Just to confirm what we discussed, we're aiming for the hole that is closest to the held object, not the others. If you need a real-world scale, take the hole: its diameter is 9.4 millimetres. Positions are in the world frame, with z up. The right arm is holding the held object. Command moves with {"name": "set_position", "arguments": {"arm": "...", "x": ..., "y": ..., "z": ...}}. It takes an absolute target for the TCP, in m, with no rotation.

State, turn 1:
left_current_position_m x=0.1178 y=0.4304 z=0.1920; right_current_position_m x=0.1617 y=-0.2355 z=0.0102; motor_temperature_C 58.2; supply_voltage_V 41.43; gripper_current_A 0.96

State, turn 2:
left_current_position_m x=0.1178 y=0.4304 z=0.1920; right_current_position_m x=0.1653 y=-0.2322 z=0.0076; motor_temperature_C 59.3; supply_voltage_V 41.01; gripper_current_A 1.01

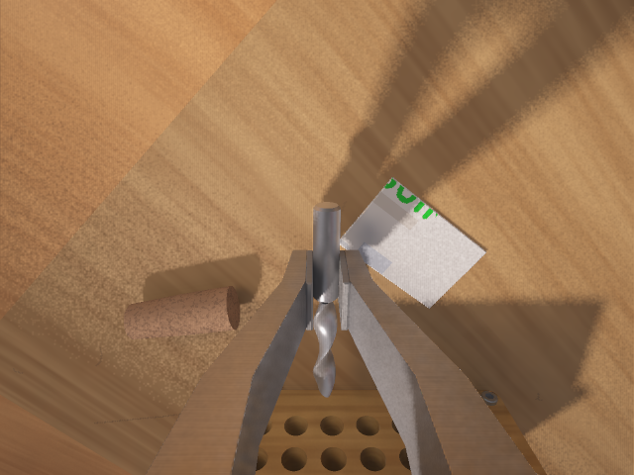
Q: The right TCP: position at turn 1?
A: x=0.1617 y=-0.2355 z=0.0102
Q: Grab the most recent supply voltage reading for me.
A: 41.01 V
